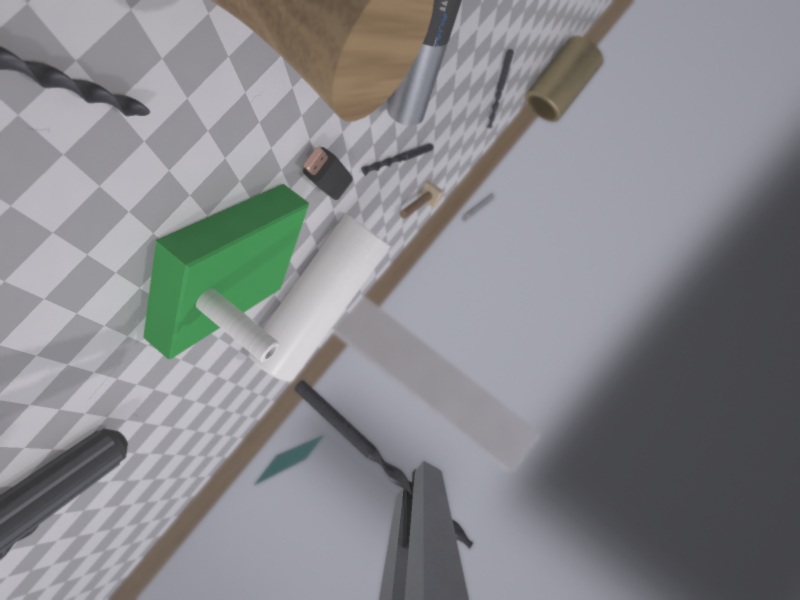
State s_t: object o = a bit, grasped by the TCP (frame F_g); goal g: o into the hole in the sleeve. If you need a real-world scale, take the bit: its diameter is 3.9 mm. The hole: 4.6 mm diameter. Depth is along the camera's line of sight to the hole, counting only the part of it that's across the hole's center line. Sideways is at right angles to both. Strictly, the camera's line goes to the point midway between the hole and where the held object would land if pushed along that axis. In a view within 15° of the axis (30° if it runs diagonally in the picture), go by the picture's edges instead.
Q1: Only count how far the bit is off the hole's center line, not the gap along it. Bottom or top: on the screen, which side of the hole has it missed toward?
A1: bottom

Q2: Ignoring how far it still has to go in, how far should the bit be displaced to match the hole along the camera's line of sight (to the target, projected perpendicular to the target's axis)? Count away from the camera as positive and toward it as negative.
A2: +2.7 mm

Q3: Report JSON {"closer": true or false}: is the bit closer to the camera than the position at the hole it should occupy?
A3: {"closer": true}

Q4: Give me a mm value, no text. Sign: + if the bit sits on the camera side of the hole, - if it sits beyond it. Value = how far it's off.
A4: 2.7

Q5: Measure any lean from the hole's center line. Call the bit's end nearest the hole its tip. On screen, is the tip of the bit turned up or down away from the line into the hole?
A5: up

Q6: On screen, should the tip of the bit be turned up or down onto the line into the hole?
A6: down
